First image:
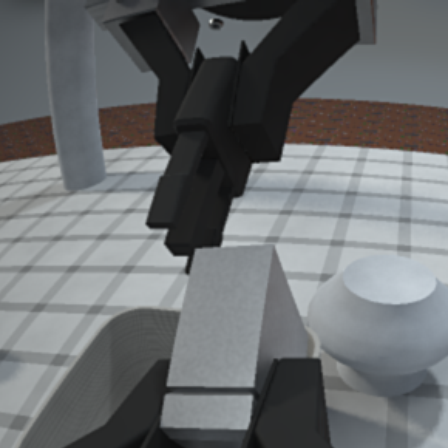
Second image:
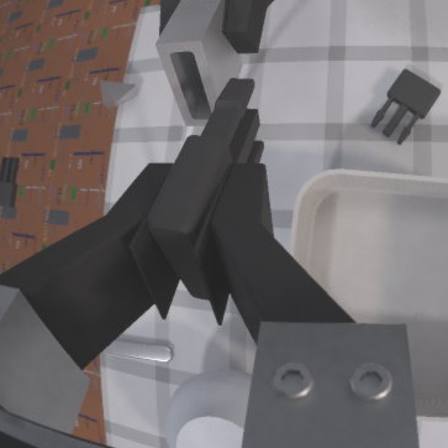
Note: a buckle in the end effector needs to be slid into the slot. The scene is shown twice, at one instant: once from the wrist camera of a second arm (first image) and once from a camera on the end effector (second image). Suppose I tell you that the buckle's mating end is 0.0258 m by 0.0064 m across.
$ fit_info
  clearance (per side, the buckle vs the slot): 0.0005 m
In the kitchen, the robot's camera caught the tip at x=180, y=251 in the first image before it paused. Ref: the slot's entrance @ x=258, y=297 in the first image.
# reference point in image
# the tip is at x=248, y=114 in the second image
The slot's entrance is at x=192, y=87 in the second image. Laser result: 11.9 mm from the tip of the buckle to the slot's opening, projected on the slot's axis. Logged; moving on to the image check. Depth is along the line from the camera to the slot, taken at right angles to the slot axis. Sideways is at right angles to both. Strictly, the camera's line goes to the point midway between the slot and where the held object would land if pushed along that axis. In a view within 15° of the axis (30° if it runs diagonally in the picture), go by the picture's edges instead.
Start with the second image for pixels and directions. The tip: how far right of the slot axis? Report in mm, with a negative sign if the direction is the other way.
17.2

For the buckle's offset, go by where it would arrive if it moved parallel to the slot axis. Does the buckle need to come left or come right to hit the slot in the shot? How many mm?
Left, 17.2 mm

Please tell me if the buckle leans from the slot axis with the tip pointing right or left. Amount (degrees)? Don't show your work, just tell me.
7 degrees right

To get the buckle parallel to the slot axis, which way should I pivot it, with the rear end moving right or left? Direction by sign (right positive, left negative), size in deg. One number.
7

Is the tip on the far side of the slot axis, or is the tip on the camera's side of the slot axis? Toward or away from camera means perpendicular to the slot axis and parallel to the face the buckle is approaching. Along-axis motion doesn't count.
camera's side

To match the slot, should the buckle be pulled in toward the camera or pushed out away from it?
Pushed out

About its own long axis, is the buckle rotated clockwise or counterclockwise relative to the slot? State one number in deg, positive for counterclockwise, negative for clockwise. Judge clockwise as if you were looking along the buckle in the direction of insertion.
0

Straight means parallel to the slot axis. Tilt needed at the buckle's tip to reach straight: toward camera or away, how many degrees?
Toward, 3°

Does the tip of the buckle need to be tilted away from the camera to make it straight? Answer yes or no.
no
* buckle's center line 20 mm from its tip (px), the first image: x=205, y=176
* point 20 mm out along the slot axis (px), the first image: x=272, y=217
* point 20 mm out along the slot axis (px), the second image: x=173, y=139
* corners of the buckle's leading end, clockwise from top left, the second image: x=229, y=78, x=254, y=78, x=264, y=147, x=243, y=145
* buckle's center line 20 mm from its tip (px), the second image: x=225, y=170
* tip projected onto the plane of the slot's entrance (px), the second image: x=255, y=84
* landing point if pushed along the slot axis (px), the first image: x=168, y=300
